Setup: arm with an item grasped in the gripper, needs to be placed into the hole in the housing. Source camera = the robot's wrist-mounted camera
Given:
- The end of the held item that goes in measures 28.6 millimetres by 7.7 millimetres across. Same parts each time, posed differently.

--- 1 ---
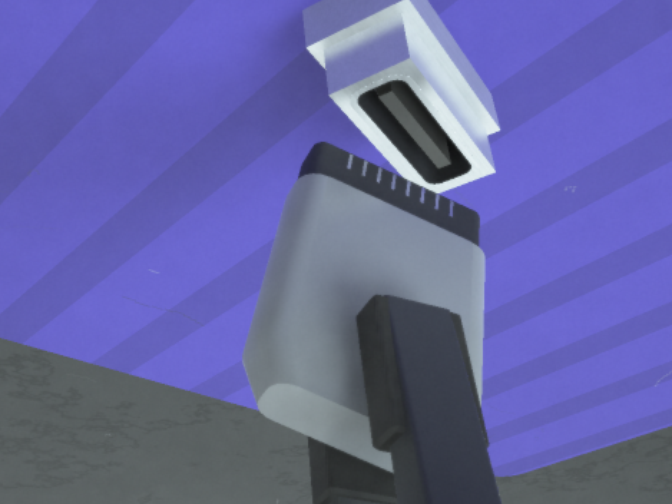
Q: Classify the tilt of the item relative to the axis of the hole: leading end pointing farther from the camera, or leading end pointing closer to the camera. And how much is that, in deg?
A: farther, 16.8 degrees
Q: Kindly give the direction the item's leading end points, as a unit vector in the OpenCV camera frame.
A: [0.24, -0.66, 0.71]

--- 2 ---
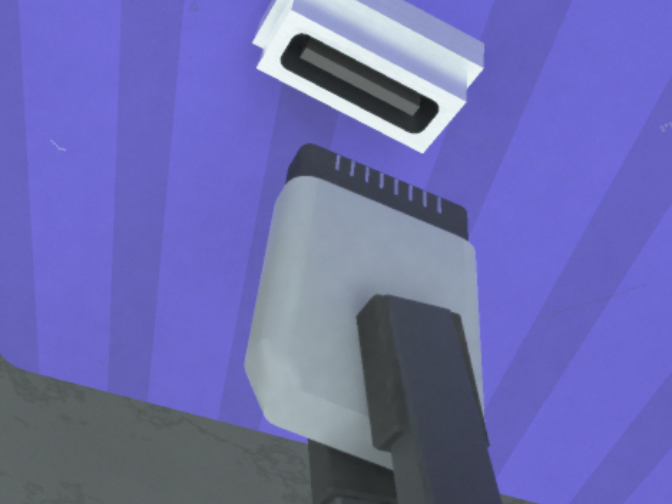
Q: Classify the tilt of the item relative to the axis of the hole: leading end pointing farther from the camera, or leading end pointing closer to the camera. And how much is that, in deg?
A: farther, 0.4 degrees
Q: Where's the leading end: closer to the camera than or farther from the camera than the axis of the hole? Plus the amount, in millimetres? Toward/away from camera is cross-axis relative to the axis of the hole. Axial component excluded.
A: farther, 2 mm
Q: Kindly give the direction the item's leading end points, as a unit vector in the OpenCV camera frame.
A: [0.18, -0.67, 0.72]
